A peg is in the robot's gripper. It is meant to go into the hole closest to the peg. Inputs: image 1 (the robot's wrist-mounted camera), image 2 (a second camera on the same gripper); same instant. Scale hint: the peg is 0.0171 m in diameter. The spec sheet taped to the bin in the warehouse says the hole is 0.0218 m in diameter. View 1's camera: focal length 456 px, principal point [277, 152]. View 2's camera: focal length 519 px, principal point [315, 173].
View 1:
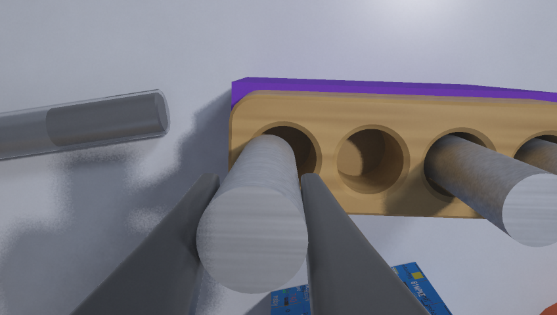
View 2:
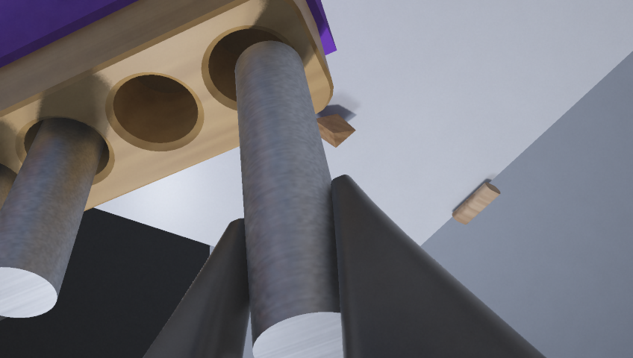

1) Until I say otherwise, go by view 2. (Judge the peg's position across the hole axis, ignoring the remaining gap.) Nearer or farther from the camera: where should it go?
farther
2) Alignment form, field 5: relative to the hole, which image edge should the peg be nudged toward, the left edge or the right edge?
Left edge
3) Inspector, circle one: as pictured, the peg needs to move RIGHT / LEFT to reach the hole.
Left
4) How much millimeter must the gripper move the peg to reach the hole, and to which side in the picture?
4.5 mm to the left
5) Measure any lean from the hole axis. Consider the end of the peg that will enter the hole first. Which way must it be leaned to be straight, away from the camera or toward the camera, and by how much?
Away from the camera, 2°
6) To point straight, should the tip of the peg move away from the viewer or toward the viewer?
away
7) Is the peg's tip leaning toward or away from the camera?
It's leaning toward the camera.
